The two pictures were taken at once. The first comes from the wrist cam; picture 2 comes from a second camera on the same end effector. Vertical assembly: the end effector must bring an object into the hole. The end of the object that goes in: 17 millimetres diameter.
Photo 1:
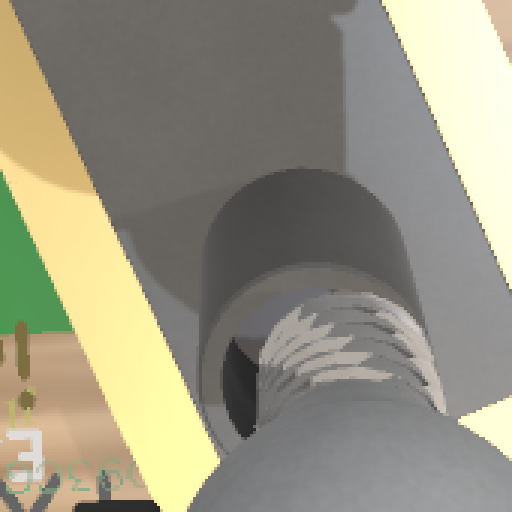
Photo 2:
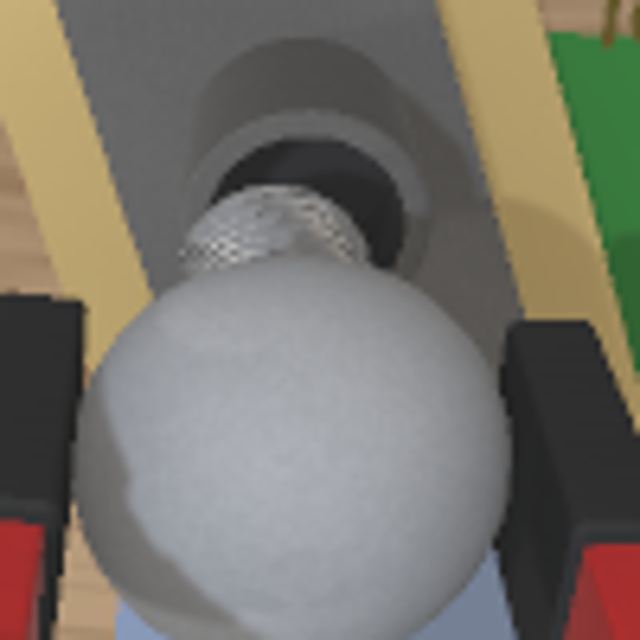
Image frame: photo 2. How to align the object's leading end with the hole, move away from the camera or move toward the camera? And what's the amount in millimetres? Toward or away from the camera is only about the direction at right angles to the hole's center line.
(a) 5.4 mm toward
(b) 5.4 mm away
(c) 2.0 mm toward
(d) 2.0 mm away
c
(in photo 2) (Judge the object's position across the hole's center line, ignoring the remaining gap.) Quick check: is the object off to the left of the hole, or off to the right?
It's off to the left.
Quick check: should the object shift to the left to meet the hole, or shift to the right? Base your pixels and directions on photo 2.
It should shift to the right.
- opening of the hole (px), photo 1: (316, 380)
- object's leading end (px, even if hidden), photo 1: (346, 374)
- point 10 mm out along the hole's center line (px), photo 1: (322, 438)
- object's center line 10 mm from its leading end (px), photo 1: (352, 433)
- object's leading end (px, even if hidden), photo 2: (273, 265)
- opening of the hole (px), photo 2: (305, 227)
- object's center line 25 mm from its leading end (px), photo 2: (284, 392)
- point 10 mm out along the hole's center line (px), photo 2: (308, 271)
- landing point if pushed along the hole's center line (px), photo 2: (273, 249)
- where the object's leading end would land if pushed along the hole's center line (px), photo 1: (343, 354)
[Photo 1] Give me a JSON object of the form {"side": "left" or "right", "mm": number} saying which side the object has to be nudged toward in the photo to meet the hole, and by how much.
{"side": "left", "mm": 2.9}
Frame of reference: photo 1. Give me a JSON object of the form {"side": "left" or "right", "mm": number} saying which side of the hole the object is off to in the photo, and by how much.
{"side": "right", "mm": 2.9}
